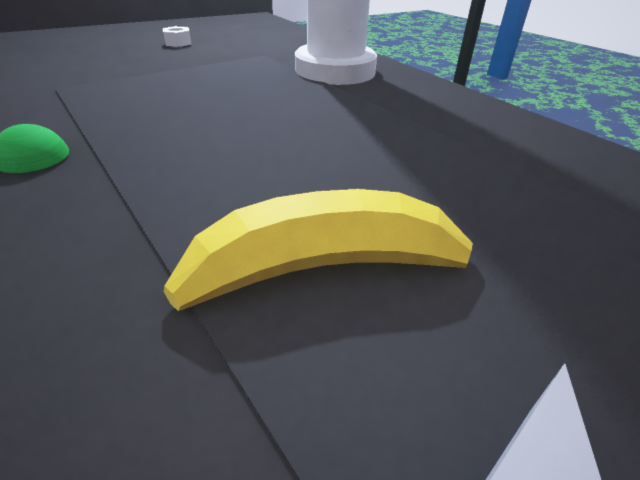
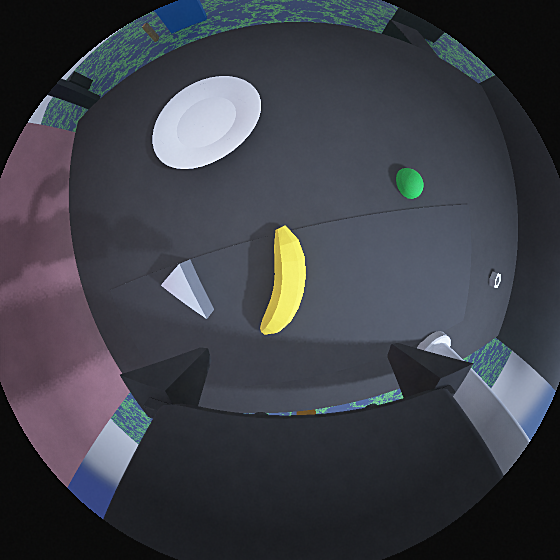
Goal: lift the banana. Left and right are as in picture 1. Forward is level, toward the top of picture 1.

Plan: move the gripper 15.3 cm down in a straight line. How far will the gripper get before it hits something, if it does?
About 13.8 cm
